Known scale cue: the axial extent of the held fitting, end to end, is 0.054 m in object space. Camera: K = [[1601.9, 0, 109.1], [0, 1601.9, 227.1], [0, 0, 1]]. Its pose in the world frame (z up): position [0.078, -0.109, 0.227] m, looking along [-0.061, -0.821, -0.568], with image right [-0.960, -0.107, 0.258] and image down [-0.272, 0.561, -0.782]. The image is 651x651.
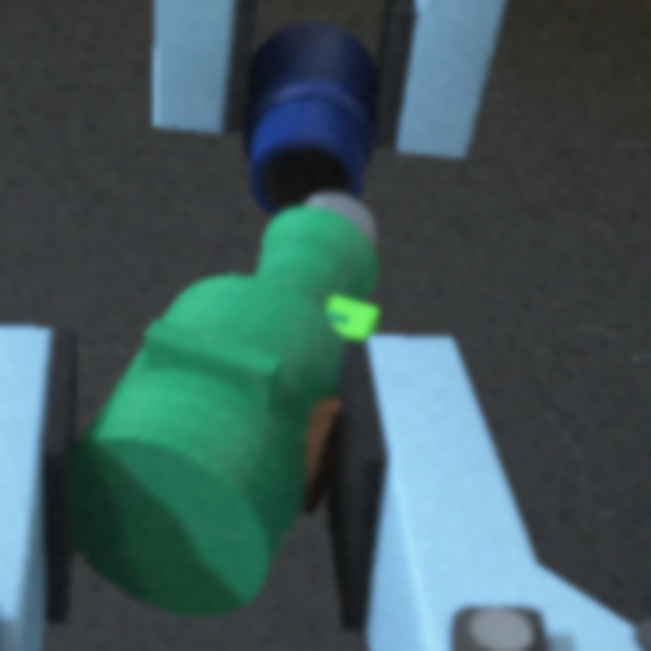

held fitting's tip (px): [338, 227]
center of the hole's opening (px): [305, 183]
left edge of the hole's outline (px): [260, 181]
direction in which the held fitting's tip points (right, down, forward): [0.42, -0.52, 0.74]
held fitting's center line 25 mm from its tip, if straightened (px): [333, 375]
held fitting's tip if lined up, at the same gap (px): [303, 215]
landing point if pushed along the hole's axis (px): [339, 194]
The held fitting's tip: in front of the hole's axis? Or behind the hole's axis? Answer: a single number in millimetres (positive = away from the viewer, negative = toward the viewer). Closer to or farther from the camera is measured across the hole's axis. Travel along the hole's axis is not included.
1.6
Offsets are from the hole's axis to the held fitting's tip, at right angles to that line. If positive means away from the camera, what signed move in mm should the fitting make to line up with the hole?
-1.6 mm
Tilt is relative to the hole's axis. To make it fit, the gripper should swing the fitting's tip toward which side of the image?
Left
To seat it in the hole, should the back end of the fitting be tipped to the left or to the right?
right
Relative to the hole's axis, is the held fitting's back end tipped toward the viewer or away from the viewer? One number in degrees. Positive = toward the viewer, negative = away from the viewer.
5.0
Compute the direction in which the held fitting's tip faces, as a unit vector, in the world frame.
[-0.30, -0.95, 0.09]
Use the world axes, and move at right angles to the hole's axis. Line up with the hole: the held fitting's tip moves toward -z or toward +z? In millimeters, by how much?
0.3 mm +z
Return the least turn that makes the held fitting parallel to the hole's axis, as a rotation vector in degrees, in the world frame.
[0, 2, 18]
